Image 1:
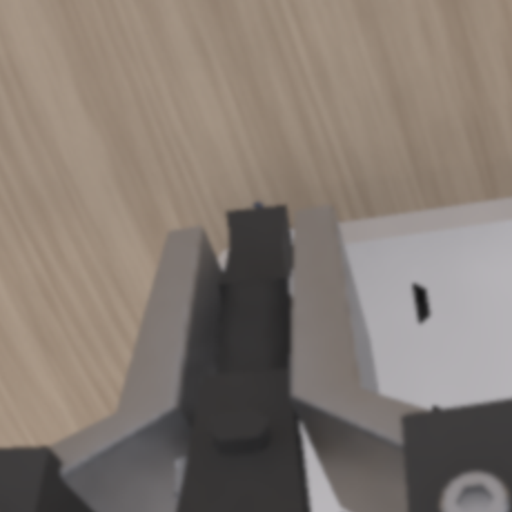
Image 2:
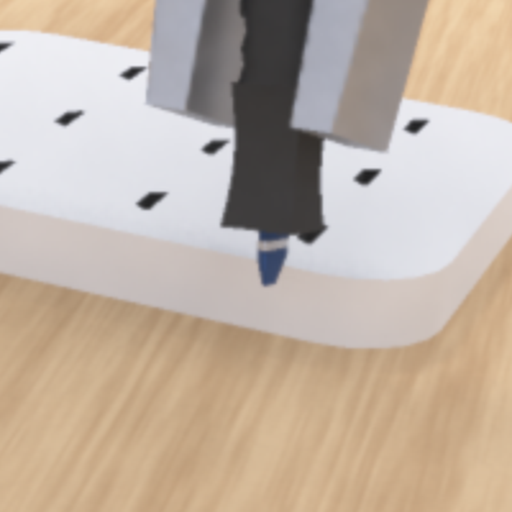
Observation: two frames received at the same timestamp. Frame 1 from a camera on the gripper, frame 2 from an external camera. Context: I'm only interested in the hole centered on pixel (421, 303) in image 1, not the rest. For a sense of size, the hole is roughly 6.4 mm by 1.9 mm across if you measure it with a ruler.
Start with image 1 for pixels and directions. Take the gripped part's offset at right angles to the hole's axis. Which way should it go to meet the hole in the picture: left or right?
Right

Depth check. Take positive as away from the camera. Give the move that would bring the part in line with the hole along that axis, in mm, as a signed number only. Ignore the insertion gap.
+9.7

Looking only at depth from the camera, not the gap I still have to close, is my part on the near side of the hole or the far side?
It's on the near side.

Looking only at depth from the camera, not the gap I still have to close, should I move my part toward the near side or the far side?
Toward the far side.

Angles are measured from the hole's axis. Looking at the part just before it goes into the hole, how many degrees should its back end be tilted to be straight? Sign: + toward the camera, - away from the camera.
+10.6°

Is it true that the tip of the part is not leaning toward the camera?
No

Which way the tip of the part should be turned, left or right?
It should be turned to the right.

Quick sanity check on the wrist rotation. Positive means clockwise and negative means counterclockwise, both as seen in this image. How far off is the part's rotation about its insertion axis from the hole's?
5.9°

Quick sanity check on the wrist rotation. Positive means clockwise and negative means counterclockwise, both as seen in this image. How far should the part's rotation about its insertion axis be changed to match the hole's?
-5.9°

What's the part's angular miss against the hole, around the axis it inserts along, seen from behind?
5.9 degrees clockwise
